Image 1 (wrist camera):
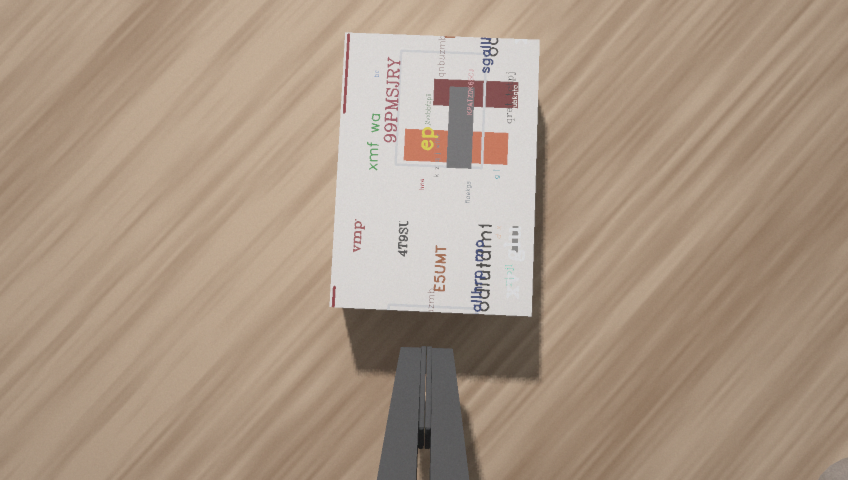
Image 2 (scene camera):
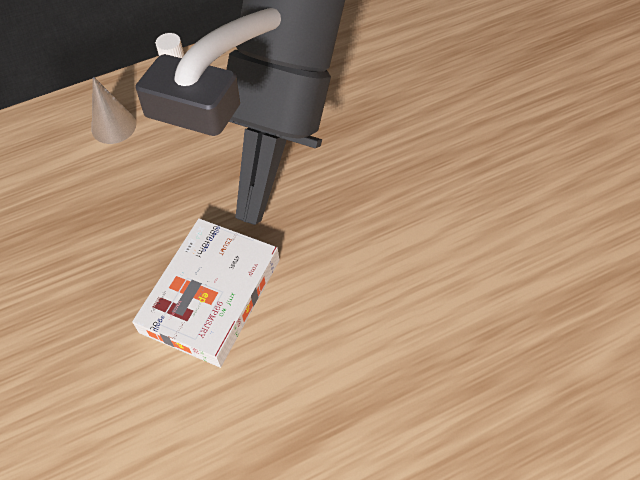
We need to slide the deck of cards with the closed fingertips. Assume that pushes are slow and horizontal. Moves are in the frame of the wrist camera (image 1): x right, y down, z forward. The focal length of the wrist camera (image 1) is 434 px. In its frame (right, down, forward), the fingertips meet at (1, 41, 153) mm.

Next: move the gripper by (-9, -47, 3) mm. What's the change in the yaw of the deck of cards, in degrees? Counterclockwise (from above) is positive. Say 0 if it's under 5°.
-7
